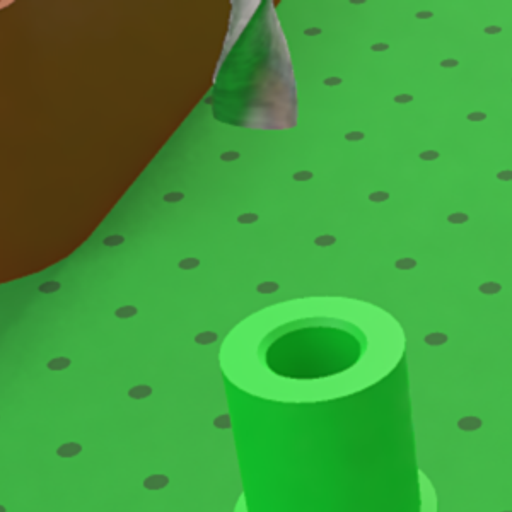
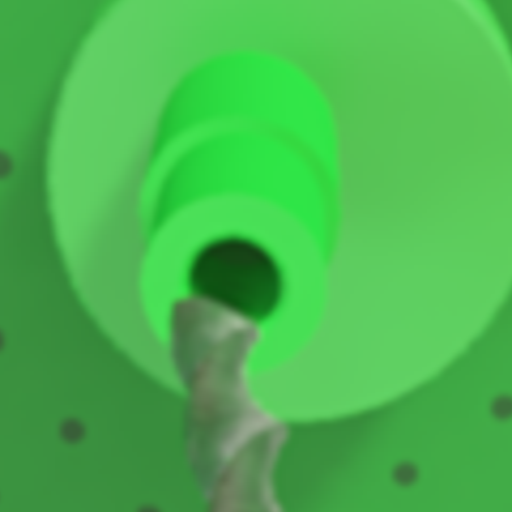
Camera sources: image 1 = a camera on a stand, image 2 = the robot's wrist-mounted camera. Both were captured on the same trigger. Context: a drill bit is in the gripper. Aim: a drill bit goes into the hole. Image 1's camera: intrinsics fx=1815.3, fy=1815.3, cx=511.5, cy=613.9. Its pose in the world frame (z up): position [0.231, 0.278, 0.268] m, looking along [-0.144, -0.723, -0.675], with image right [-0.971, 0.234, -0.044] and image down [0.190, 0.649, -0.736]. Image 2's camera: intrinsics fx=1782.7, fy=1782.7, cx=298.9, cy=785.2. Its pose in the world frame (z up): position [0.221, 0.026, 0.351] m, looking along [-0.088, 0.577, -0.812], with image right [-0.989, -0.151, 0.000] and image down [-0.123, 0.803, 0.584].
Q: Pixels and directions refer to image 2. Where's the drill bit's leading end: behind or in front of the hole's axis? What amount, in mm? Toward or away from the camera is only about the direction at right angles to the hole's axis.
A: 5.7 mm in front
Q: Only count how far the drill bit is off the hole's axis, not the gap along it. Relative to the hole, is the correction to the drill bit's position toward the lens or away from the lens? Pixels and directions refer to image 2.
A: Away from the lens
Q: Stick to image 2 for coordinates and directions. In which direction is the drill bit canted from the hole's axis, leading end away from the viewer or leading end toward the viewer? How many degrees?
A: 1° away
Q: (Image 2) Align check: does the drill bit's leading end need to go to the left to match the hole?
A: No
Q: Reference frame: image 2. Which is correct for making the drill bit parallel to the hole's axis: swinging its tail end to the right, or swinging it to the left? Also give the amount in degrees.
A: 7° left
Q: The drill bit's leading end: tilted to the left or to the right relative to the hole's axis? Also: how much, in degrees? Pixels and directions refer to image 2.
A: 7° left
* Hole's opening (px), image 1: (312, 347)
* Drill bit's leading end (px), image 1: (254, 120)
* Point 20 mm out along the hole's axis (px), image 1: (290, 193)
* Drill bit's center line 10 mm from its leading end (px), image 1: (252, 30)
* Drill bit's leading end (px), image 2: (211, 323)
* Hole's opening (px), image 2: (234, 287)
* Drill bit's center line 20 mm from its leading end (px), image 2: (228, 402)
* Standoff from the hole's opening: 26.3 mm
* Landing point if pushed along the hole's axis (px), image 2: (221, 237)
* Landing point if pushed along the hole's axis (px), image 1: (285, 324)
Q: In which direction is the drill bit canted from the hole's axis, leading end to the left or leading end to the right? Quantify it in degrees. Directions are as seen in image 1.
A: 7° left
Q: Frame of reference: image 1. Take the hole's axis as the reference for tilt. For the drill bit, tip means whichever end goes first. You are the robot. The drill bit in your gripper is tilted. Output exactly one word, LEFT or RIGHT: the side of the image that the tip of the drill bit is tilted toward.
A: LEFT
